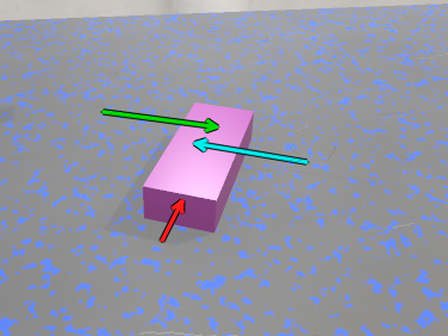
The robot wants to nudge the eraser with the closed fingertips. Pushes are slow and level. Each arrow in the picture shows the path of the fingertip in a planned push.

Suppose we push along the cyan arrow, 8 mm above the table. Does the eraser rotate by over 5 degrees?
Yes.
